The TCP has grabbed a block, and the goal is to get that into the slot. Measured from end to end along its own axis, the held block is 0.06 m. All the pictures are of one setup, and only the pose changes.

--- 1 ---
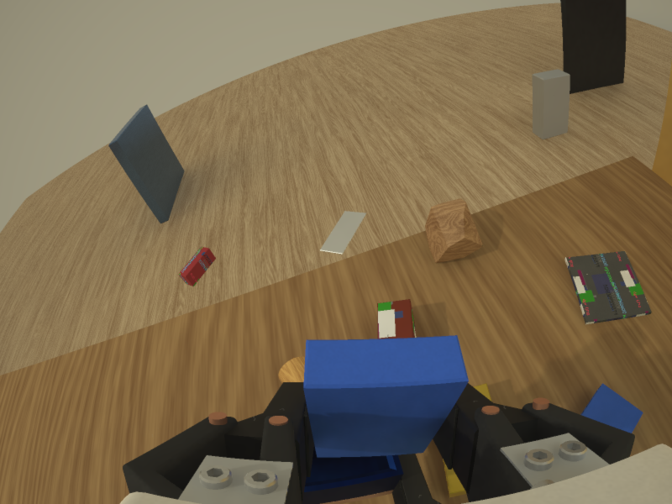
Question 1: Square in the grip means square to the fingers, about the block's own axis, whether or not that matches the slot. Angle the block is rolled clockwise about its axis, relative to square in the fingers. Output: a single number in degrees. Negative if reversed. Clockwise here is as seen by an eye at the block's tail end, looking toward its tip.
0

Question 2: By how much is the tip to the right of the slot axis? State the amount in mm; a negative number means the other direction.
14

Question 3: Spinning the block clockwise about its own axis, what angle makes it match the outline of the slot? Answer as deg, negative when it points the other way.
-10

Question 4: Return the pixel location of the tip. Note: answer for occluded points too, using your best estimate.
(369, 439)

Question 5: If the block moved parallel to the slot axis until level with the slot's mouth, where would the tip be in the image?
(367, 450)

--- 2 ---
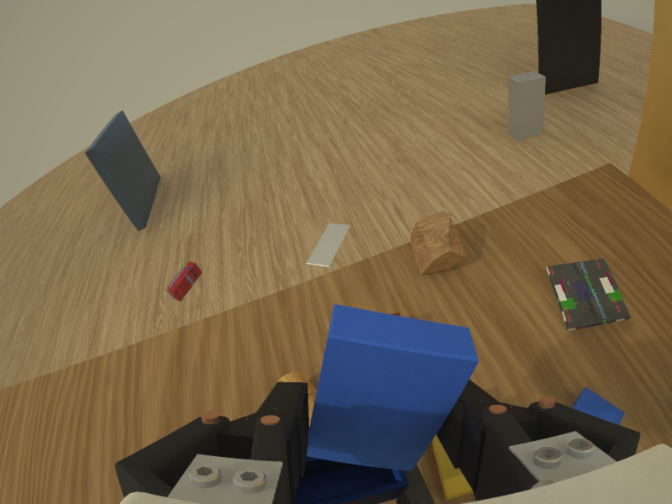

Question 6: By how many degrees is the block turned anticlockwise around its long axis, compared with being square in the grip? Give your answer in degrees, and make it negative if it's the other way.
-6

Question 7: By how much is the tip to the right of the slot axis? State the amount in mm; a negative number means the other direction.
5

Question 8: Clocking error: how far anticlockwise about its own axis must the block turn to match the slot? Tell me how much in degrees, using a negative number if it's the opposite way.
21

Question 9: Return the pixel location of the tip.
(359, 450)

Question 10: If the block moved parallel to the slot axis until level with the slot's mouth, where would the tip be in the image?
(353, 470)
